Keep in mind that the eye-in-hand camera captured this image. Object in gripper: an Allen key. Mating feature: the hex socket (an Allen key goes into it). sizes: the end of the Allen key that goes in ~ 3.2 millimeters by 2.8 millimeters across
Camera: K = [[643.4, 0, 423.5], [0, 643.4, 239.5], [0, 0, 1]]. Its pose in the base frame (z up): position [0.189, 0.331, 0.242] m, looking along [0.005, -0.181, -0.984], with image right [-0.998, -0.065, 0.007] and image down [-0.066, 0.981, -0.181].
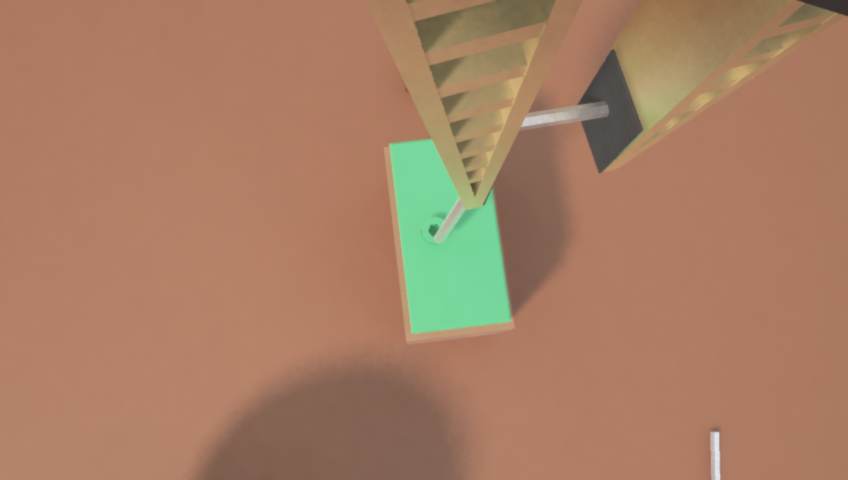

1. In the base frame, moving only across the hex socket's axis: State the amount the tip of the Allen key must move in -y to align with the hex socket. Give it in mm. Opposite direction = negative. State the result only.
3.7

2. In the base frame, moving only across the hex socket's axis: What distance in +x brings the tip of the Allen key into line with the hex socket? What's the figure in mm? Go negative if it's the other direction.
1.2

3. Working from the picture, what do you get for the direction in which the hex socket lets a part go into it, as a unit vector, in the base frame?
[0.00, 0.00, -1.00]

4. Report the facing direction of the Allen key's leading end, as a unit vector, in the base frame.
[0.19, 0.21, -0.96]

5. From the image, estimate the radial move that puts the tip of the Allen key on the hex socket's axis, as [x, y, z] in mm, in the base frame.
[1.2, -3.7, 0.0]

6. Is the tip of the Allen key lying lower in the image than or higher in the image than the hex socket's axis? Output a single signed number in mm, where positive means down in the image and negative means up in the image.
3.8

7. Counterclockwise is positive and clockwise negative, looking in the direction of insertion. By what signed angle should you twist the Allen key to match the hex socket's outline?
-9°

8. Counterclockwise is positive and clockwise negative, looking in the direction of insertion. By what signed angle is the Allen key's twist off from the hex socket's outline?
+9°

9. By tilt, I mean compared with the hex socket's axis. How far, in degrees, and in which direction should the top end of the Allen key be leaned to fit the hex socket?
12° to the left

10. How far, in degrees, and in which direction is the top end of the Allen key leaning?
12° to the right

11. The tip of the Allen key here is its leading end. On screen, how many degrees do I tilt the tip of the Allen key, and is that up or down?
11°, up

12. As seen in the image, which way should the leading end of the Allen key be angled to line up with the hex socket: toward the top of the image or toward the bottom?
top
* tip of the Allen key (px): (438, 239)
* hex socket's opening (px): (434, 229)
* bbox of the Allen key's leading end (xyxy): [433, 234, 443, 244]
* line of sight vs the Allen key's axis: 26°
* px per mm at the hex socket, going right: 3.4
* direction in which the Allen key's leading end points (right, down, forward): [-0.21, 0.36, 0.91]
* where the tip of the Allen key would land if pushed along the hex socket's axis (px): (438, 242)
